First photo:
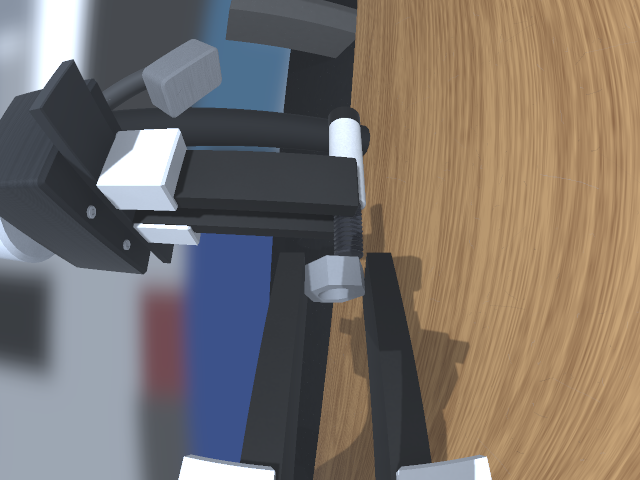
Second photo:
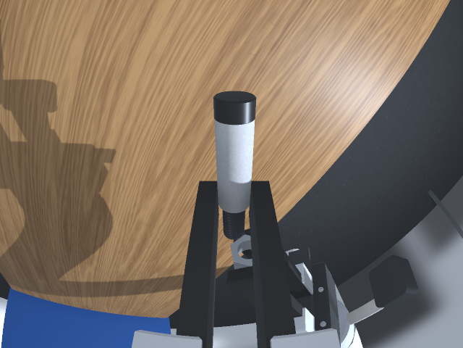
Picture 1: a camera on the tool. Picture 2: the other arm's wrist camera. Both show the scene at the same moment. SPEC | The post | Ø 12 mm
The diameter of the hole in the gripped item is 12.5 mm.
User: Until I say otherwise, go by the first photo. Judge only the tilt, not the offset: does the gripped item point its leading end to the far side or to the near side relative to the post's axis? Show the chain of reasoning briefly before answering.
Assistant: If it were straight, the gripped item would be seen about 72° from end-on
It's seen about 68° from end-on
Its rear end leans 72 - 68 = 4° to the near side, so its leading end points to the far side
Final answer: far side
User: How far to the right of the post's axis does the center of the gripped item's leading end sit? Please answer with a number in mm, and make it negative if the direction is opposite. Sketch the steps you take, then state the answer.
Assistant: Leading end at x=334, y=266, post at x=348, y=256
Gap along the axis ≈ 7.2 mm
Pushed straight on, it lands at x=333, y=247
Its miss has a component of 14.6 px left
Scale that way ≈ 2.67 px/mm
Offset = 14.6 / 2.67 = 5.5 mm
Final answer: -5.5
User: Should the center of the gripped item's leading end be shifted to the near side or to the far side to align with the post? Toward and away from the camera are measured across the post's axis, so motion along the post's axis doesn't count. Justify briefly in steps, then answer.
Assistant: The first photo: leading end at x=334, y=266, post at x=348, y=256
The second photo: leading end at x=248, y=249, post at x=233, y=232
Let g be the gap along the axis, d the offset away from the first photo's camera, and s the offset to the right in the first photo
s ≈ -5.5 mm
In the first photo it looks 3.5 mm out along the axis: 0.94 g + 0.34 d + 0.01 s = 3.5
In the second photo it looks 8.3 mm across the axis (right is positive): -0.99 d + 0.17 s = 8.3
Solving: g = 7.2 mm, d = -9.3 mm
Final answer: far side
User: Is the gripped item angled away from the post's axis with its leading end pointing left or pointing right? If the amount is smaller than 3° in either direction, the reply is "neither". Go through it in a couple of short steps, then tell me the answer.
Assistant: Leading end at x=334, y=266
10 mm back along its center line: x=336, y=293
If it were straight, that would be at x=334, y=294
The difference has a component of 2.5 px right
At about 2.93 px/mm, that's 2.5 / 2.93 = 0.9 mm
Its rear end leans asin(0.9 / 10) = 5° that way, so its leading end points left
Final answer: left
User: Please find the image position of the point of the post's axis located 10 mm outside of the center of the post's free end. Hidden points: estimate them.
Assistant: x=349, y=281
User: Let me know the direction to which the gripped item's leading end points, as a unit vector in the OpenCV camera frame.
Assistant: [-0.06, -0.89, 0.46]
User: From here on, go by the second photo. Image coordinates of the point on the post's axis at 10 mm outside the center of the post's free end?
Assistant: x=233, y=242
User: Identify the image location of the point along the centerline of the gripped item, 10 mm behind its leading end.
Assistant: x=248, y=258
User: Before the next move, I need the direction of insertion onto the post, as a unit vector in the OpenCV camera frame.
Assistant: [0.00, -0.82, -0.58]
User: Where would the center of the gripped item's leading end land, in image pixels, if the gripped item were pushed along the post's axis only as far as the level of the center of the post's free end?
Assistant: x=249, y=241
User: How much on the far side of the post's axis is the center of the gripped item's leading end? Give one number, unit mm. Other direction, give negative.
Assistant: -6.5
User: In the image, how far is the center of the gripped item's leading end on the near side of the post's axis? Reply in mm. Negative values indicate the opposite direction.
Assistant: 6.5
